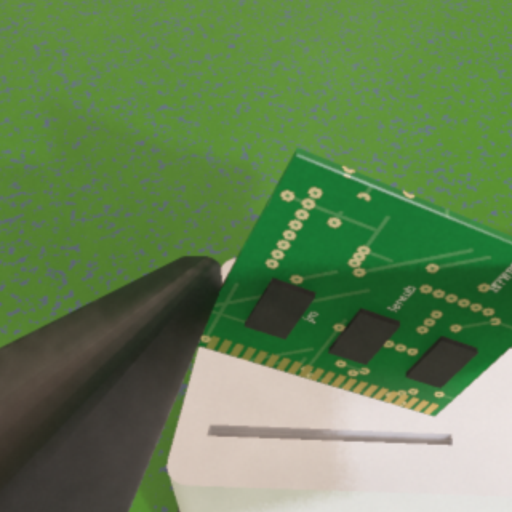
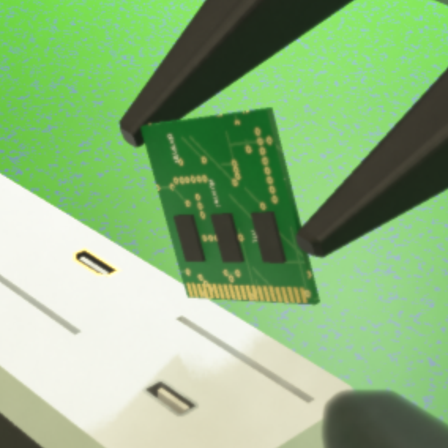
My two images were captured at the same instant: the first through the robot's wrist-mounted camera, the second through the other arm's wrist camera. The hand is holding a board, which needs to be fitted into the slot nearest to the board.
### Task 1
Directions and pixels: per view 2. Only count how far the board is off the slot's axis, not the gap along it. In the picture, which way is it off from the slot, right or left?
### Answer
right

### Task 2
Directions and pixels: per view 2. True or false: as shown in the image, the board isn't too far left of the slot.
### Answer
True

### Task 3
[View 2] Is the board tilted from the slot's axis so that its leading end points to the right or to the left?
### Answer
right

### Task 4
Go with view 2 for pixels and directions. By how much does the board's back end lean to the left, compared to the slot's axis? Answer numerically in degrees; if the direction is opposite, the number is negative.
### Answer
16

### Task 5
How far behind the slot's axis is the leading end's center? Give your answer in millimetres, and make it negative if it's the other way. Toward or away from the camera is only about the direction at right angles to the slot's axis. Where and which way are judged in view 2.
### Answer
-1

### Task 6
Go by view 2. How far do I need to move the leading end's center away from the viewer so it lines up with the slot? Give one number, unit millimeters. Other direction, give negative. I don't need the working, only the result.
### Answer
1

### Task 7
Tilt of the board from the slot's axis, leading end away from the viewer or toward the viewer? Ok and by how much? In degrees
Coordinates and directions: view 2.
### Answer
toward, 19°

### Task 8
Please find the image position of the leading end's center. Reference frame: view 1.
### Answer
[320, 379]

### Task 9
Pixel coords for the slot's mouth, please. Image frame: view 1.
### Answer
[331, 434]

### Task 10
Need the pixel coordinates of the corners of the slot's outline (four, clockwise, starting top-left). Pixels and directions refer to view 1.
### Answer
[209, 424], [452, 433], [452, 445], [206, 436]

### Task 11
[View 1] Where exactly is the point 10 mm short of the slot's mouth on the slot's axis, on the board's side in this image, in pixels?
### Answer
[331, 404]

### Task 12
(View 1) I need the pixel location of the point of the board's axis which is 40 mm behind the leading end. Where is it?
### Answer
[440, 233]

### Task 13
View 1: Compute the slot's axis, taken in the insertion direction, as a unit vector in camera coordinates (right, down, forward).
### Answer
[-0.07, 0.75, 0.66]

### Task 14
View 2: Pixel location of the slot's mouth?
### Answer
[241, 357]

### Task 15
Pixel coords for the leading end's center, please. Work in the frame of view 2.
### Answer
[249, 300]

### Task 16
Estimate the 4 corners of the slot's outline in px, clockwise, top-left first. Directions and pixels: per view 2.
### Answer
[175, 318], [182, 315], [315, 399], [308, 403]

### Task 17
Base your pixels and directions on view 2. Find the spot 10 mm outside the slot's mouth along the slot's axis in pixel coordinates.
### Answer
[242, 323]

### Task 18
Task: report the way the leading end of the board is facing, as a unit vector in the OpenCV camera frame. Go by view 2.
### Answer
[0.27, 0.93, 0.24]

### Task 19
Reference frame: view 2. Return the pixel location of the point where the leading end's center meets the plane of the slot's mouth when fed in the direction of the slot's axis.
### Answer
[247, 360]

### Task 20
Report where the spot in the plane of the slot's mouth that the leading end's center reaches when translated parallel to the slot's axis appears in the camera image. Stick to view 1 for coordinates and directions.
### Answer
[320, 434]
